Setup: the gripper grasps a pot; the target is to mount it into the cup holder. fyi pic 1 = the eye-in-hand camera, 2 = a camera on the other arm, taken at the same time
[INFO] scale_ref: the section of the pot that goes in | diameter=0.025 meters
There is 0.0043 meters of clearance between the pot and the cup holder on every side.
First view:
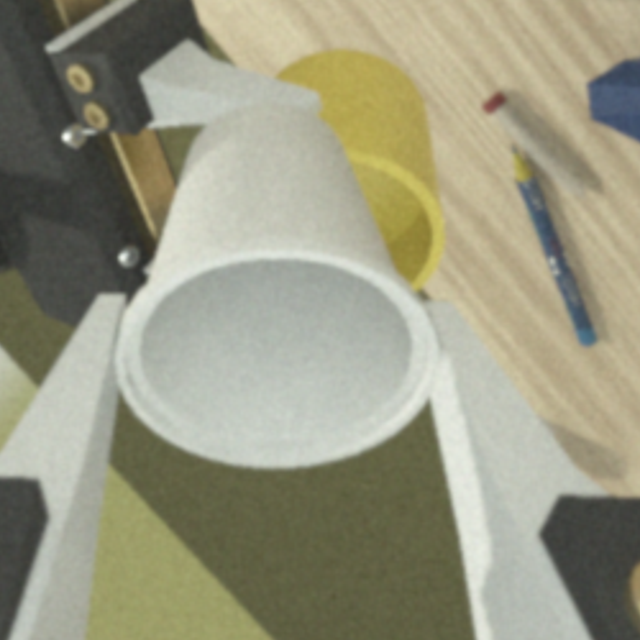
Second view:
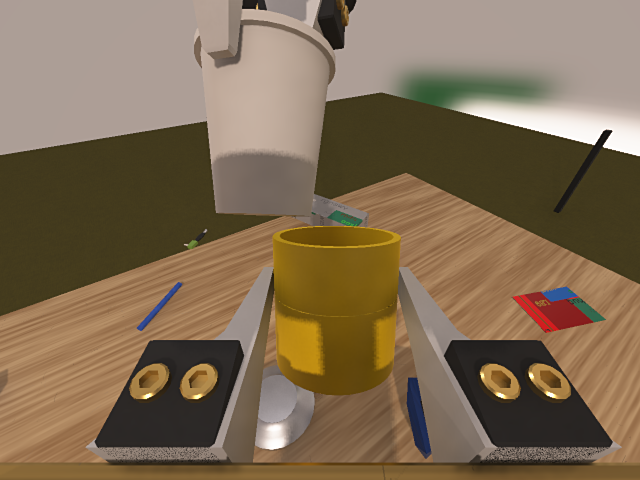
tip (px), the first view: [265, 174]
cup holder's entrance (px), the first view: [332, 241]
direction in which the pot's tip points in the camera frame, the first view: [0.04, -0.61, 0.79]
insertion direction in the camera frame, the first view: [0.17, -0.61, 0.78]
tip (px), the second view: [265, 214]
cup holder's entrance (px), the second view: [335, 234]
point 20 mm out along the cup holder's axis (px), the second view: [336, 165]
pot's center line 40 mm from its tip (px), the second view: [268, 62]
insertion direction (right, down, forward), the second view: [0.00, 0.98, 0.19]
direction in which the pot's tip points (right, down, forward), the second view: [-0.03, 1.00, 0.07]
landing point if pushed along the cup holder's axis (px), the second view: [265, 238]
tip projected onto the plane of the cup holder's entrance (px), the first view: [269, 152]
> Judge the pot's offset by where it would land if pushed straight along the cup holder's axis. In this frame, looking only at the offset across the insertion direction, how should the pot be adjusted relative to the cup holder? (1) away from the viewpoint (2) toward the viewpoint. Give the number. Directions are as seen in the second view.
1
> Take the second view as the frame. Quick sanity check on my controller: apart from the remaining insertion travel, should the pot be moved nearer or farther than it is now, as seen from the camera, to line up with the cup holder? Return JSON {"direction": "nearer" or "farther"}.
{"direction": "farther"}
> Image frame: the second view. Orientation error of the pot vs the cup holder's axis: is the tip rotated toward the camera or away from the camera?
toward
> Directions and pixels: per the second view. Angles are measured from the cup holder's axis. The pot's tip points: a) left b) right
a
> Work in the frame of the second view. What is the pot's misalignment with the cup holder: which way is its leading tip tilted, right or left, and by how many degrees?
Left, 2 degrees
